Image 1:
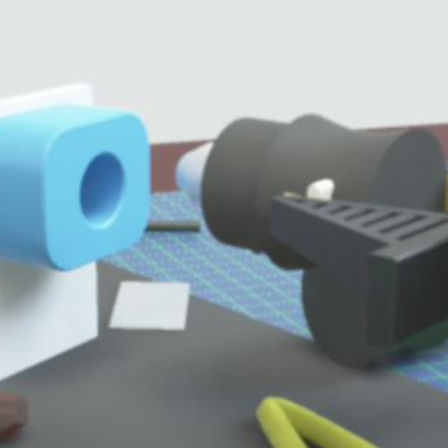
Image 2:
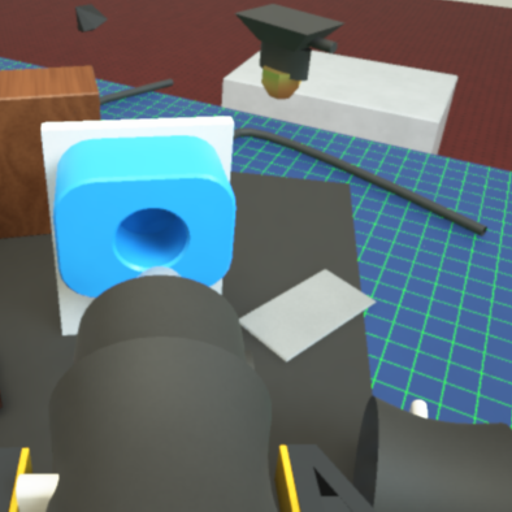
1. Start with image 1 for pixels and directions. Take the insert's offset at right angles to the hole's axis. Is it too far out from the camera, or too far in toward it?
Too far in toward the camera, 3 mm.
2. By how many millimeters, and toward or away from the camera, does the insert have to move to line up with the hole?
3 mm away from the camera.
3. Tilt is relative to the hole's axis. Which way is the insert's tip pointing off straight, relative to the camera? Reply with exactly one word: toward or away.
away
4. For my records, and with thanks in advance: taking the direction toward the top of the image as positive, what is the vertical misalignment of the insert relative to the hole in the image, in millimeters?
+8 mm
